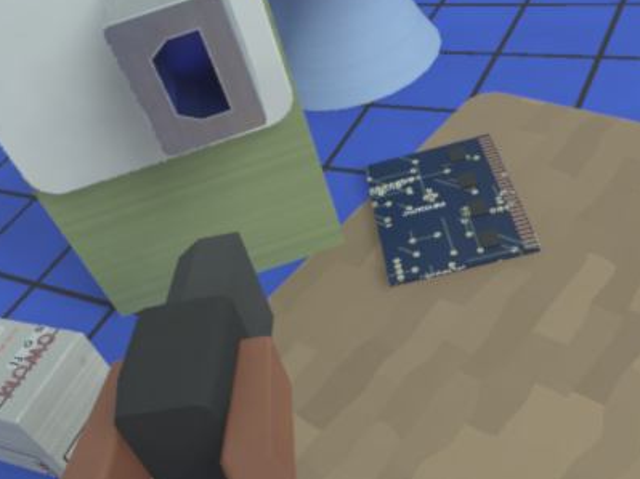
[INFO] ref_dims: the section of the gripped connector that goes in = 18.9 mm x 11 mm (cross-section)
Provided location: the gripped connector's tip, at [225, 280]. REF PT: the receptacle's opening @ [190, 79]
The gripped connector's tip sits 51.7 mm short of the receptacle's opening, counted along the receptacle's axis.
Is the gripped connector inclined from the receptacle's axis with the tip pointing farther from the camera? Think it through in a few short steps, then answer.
If it were straight, the gripped connector would be seen about 43° from end-on
It's seen about 42° from end-on
Its back end leans 43 - 42 = 1° closer to the camera, so its tip points farther from the camera
Answer: Yes
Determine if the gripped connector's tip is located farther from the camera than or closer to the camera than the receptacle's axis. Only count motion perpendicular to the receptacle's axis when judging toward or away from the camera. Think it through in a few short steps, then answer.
Tip at [225, 280], receptacle at [190, 79]
Gap along the axis ≈ 51.7 mm
Pushed straight in, it lands at [205, 120]
Its miss has a component of 41.5 px farther from the camera
Scale that way ≈ 4.26 px/mm
Offset = 41.5 / 4.26 = 9.7 mm
Answer: Farther
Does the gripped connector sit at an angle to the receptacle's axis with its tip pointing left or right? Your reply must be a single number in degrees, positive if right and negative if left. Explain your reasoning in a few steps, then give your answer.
Tip at [225, 280]
30 mm back along its center line: [195, 430]
If it were straight, that would be at [244, 432]
The difference has a component of 48.6 px left
At about 7.67 px/mm, that's 48.6 / 7.67 = 6.3 mm
Its back end leans asin(6.3 / 30) = 12° that way, so its tip points right
Answer: 12
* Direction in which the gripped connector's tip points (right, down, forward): [0.01, -0.65, 0.76]
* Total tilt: 12°
